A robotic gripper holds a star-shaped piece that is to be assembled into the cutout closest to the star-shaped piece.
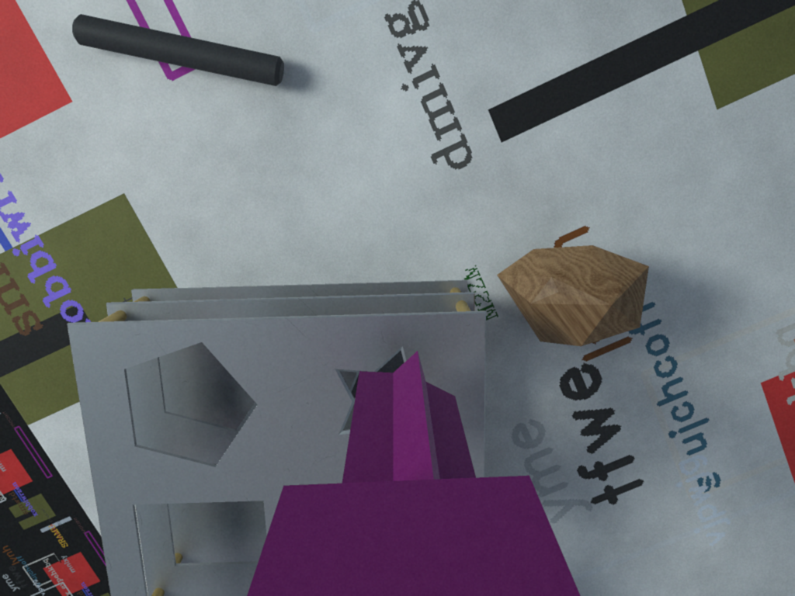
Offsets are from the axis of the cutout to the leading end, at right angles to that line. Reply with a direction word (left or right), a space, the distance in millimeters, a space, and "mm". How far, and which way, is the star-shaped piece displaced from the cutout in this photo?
right 6 mm
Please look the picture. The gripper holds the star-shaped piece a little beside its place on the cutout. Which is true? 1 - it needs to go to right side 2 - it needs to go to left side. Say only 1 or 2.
2
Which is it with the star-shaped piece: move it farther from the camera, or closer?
Move it farther from the camera, 10 mm.
